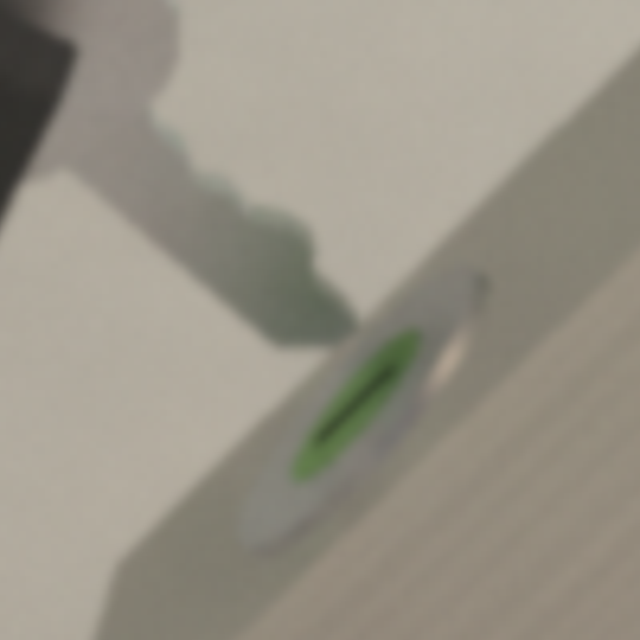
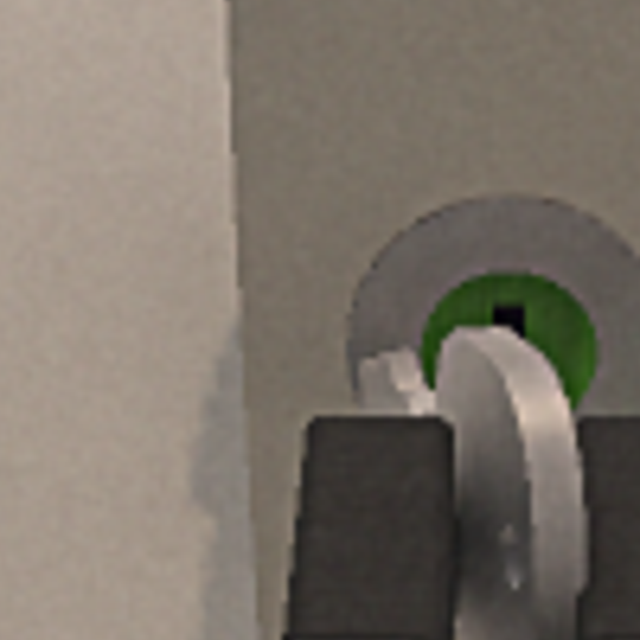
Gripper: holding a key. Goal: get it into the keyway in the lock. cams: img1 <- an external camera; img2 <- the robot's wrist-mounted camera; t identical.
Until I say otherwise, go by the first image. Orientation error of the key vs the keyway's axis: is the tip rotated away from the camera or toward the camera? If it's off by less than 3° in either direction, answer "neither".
away
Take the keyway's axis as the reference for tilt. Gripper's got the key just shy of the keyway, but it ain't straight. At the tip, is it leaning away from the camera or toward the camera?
Away
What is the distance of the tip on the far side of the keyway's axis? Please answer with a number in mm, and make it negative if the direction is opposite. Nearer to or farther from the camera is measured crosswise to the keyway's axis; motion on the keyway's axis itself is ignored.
10.7
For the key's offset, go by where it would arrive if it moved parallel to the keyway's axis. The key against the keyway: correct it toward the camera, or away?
toward the camera
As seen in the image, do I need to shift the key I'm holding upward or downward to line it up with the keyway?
downward
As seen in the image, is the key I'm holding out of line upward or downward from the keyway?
upward
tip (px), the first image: (345, 330)
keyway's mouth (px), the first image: (355, 405)
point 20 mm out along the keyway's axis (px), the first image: (154, 241)
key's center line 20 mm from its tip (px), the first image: (173, 182)
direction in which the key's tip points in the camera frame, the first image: [0.69, 0.54, 0.49]
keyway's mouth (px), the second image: (509, 353)
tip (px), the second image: (373, 374)
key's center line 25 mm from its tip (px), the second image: (449, 458)
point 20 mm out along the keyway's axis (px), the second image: (509, 459)
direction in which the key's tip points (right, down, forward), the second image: [-0.28, -0.19, 0.94]
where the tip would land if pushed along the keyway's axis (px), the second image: (374, 365)
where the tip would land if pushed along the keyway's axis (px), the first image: (364, 346)
